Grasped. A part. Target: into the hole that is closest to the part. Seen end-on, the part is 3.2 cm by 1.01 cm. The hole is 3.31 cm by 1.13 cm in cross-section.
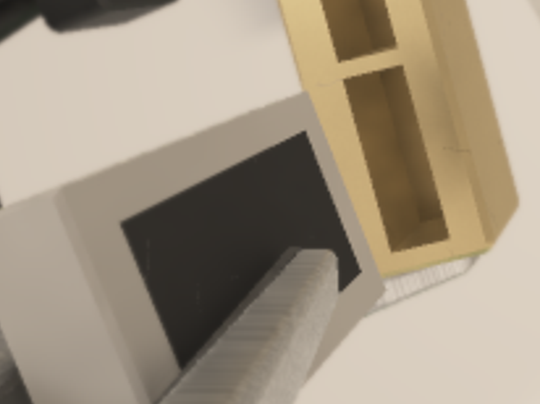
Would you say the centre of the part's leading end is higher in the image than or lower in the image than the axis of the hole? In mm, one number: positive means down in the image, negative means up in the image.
-1

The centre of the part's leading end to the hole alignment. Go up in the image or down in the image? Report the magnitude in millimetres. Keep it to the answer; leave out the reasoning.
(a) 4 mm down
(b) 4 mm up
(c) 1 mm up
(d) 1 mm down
d

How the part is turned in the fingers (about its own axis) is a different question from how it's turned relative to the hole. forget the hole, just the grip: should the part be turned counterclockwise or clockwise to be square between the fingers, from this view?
clockwise

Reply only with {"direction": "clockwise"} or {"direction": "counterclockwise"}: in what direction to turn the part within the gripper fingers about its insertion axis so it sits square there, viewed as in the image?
{"direction": "clockwise"}

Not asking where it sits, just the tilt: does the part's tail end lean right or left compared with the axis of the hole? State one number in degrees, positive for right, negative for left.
0

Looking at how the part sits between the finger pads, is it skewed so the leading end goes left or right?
Right

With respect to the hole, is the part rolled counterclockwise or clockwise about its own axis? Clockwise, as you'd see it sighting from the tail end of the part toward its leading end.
Counterclockwise

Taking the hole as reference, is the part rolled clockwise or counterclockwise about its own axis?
Counterclockwise

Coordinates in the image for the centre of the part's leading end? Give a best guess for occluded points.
[317, 201]

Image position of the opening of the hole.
[396, 159]

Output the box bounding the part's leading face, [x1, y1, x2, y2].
[250, 94, 383, 306]

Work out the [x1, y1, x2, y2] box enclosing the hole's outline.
[342, 64, 450, 253]

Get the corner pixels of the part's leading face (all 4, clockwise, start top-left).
[250, 114], [307, 94], [383, 286], [327, 306]

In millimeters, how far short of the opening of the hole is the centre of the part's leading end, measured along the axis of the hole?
26 mm

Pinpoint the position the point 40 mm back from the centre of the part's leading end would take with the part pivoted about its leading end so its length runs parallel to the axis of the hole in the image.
[118, 341]

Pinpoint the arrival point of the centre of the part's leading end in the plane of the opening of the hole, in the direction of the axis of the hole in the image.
[385, 153]

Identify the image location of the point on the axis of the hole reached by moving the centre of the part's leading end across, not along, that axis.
[330, 209]
